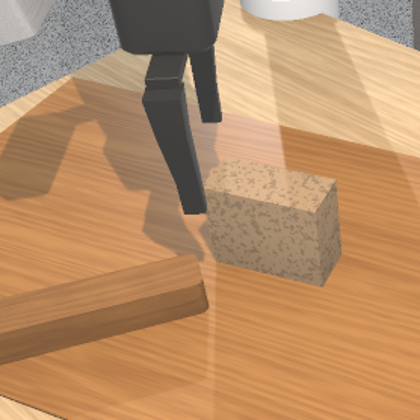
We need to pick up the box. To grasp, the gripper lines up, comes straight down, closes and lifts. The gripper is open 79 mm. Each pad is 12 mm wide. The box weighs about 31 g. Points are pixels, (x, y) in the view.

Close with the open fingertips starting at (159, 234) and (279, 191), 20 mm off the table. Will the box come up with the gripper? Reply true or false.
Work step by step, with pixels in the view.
Way in: clear.
The fingers overlap it by 38 mm from their tips.
They meet a corner or a slope.
That's too steep for friction to hold.
Answer: false
